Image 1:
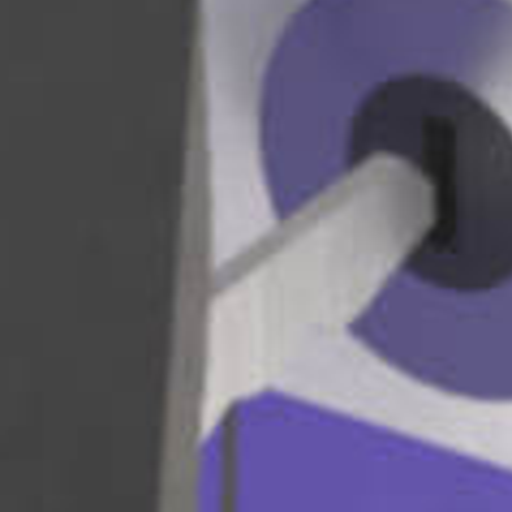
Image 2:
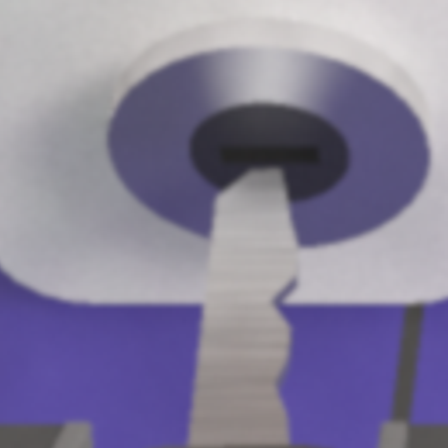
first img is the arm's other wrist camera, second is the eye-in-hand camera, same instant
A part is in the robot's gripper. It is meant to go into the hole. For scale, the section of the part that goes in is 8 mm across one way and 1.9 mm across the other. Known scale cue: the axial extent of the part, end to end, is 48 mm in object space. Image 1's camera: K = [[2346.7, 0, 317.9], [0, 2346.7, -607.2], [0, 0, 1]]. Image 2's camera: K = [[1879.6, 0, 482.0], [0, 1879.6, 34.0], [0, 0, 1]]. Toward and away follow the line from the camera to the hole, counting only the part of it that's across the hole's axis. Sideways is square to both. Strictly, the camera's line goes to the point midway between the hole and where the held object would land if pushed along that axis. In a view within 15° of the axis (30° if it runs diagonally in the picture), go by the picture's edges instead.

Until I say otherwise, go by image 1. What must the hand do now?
It's lined up and straight, so guide it straight in.

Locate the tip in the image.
(419, 199)

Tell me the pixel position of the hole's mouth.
(440, 183)

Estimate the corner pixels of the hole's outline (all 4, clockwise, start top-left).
(421, 113), (455, 121), (459, 253), (425, 243)

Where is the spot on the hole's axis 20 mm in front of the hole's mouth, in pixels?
(254, 326)

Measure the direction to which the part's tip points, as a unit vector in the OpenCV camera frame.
[0.56, -0.12, 0.82]

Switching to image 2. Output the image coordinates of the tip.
(267, 176)

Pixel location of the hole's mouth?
(269, 154)

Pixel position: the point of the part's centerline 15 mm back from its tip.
(253, 323)

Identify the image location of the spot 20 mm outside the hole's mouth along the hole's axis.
(250, 350)

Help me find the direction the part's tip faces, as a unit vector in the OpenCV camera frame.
[0.00, -0.74, 0.67]

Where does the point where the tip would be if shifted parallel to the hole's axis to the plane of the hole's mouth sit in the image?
(269, 154)

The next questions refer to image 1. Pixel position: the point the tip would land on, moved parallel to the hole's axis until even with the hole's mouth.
(440, 183)
